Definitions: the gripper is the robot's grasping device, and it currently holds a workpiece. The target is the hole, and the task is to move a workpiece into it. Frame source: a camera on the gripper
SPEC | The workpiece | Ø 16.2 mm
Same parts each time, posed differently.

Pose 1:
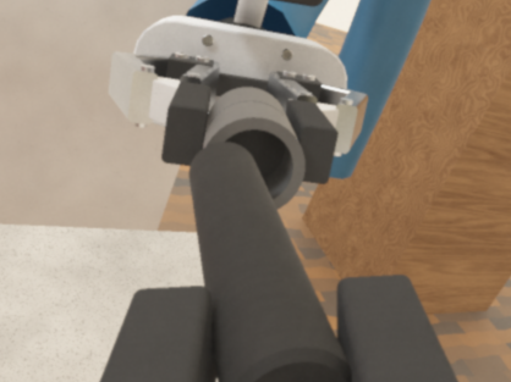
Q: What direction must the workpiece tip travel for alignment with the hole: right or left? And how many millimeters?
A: right, 7.6 mm
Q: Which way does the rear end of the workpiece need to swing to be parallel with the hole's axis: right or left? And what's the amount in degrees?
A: left, 6 degrees
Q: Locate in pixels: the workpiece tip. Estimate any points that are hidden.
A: (222, 172)
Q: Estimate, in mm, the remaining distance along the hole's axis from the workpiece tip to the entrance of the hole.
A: 1.3 mm

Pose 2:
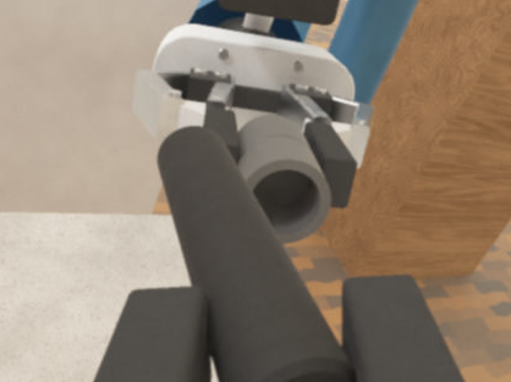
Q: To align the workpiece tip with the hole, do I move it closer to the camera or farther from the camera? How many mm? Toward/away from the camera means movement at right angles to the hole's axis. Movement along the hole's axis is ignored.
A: farther, 21.7 mm
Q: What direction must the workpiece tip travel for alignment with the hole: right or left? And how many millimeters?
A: right, 21.6 mm
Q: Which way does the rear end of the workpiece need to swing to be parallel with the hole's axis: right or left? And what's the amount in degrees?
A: left, 11 degrees
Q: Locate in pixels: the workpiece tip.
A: (191, 155)
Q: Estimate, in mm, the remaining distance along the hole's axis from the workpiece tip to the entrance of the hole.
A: 11.7 mm

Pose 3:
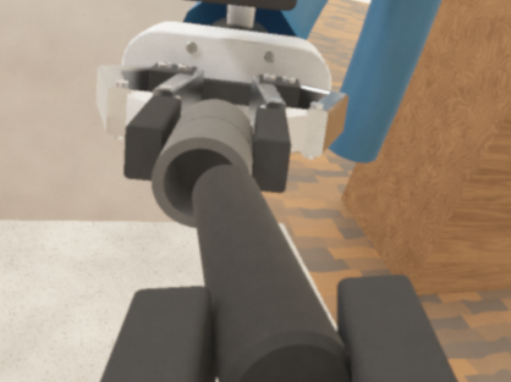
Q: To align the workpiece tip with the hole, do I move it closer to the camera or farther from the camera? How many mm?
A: farther, 1.9 mm
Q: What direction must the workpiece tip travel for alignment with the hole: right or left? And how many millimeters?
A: left, 6.4 mm
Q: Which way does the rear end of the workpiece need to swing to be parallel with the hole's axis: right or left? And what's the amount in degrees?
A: left, 8 degrees
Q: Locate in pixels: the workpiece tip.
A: (225, 195)
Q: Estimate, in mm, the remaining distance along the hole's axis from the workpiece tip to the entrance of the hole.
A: 8.3 mm

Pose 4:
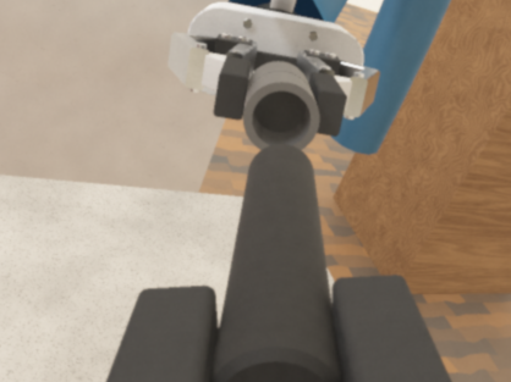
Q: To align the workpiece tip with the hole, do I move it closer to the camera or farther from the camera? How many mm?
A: farther, 0.2 mm
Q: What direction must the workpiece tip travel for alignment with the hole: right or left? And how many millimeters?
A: right, 1.8 mm
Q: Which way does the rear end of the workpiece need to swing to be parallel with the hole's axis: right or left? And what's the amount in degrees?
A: right, 2 degrees
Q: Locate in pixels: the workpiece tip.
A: (281, 173)
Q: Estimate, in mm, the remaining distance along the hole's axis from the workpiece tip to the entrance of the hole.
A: 50.5 mm

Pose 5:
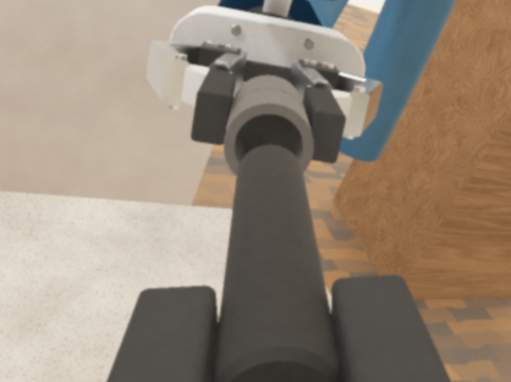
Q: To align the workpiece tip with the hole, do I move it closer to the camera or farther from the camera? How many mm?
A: 0.0 mm
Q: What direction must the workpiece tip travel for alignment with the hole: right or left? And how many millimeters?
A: 0.0 mm
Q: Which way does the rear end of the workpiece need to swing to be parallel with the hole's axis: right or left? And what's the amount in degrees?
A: 0 degrees
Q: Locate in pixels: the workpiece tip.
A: (269, 174)
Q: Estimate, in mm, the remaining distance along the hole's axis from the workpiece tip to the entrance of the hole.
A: 21.7 mm
